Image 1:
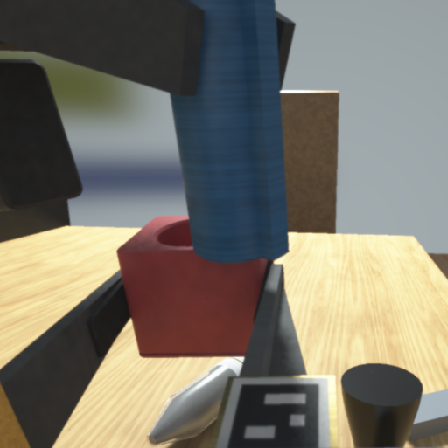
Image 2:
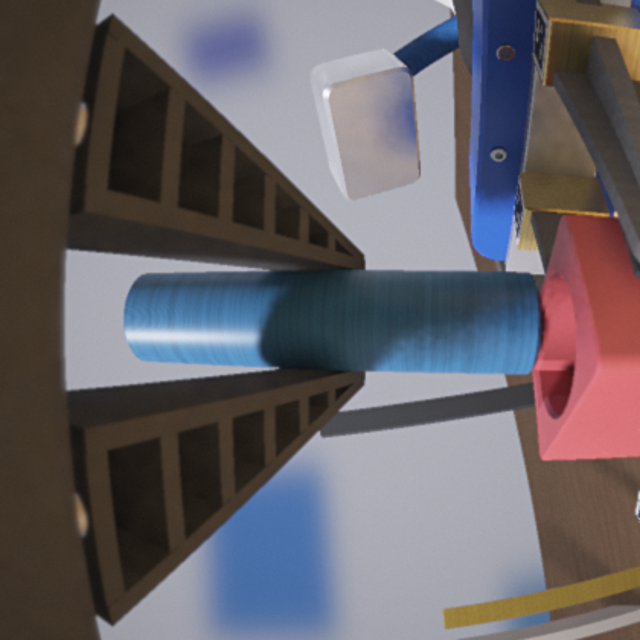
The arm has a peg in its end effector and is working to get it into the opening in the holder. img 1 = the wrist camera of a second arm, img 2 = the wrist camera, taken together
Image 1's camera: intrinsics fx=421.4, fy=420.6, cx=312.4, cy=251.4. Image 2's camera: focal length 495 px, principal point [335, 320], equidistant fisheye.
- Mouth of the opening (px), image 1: [201, 230]
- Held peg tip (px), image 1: [238, 247]
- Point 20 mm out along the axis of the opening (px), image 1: [191, 158]
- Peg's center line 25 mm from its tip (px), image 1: [227, 144]
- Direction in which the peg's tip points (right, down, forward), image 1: [0.03, 0.92, 0.39]
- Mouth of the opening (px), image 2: [554, 346]
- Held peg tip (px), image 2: [531, 323]
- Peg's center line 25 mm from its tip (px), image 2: [414, 321]
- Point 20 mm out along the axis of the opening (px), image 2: [442, 345]
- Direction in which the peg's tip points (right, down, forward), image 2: [0.98, 0.01, -0.18]
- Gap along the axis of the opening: 0.2 mm
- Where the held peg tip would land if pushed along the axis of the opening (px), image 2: [532, 323]
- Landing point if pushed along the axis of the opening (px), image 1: [238, 248]
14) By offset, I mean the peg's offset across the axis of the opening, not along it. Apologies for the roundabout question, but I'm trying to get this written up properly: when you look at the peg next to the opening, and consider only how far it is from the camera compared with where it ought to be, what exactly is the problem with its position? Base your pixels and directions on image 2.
It's too far from the camera
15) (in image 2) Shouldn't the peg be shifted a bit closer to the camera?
Yes
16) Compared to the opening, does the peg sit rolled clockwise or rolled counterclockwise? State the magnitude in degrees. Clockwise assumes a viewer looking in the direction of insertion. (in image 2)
35 deg clockwise
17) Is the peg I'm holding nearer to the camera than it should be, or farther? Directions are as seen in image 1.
It's nearer than it should be.
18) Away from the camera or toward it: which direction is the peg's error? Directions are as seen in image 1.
Toward the camera.
